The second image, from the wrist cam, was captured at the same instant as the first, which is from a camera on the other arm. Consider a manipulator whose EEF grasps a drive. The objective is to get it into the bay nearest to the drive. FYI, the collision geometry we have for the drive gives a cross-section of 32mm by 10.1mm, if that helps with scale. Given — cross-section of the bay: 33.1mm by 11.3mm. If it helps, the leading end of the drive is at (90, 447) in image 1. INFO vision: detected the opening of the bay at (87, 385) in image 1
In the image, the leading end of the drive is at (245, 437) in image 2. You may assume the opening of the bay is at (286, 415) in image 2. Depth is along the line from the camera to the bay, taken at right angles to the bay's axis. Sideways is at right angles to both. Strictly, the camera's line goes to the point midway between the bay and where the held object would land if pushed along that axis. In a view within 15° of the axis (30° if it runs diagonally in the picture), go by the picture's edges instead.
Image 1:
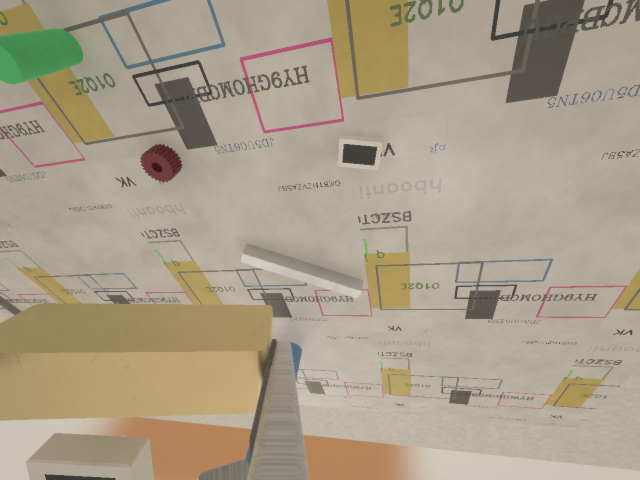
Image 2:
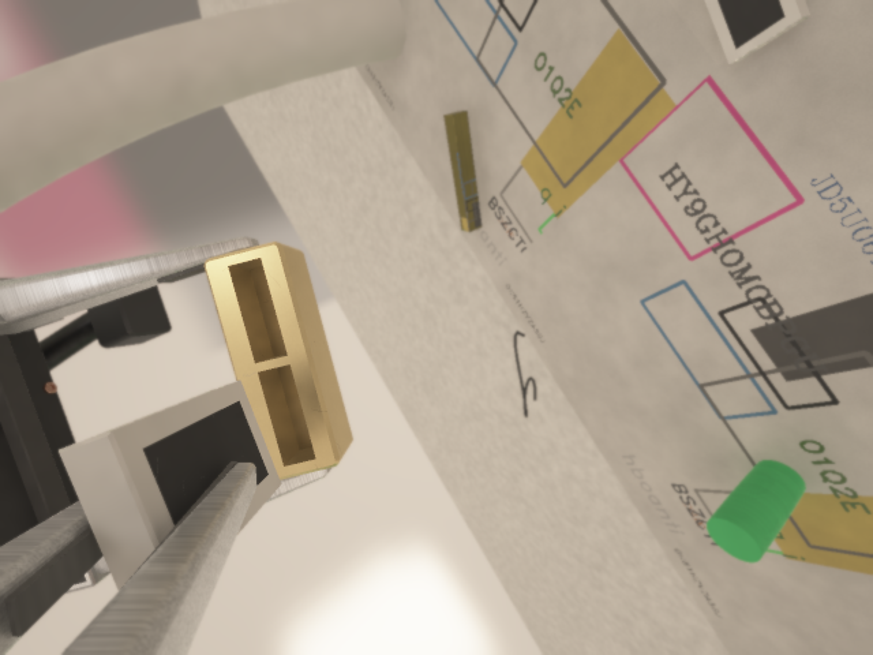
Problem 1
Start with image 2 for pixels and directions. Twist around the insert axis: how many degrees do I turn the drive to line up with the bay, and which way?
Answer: 6°, clockwise
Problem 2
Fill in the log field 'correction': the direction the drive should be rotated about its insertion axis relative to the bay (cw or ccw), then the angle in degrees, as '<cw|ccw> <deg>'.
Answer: cw 6
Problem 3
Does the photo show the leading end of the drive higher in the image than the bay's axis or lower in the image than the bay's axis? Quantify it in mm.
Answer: 0.4 mm lower
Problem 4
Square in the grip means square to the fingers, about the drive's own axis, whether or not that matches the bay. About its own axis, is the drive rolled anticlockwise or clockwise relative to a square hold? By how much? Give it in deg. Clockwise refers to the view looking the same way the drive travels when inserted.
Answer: 21° anticlockwise
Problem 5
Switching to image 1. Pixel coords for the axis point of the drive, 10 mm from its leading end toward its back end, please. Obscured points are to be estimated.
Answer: (94, 472)
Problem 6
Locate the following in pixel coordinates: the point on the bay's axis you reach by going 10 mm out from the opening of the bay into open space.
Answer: (92, 411)
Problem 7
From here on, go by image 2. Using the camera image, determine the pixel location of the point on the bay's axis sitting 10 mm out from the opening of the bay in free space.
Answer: (274, 425)
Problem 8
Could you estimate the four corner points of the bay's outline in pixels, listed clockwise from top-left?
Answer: (257, 372), (290, 364), (316, 459), (283, 466)
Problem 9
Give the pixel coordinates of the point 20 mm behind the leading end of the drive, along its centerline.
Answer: (204, 466)
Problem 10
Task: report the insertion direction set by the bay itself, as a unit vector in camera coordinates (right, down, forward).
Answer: [0.01, -0.07, 1.00]
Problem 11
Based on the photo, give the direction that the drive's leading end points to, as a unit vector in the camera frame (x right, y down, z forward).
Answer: [0.01, -0.07, 1.00]
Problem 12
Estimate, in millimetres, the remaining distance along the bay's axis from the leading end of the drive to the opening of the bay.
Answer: 20.2 mm
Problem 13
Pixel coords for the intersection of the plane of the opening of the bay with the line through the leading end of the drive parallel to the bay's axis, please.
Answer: (274, 417)
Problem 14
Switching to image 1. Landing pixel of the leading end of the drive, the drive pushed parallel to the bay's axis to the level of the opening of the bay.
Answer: (81, 395)
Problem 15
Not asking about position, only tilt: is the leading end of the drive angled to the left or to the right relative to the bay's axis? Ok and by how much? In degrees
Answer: 0°
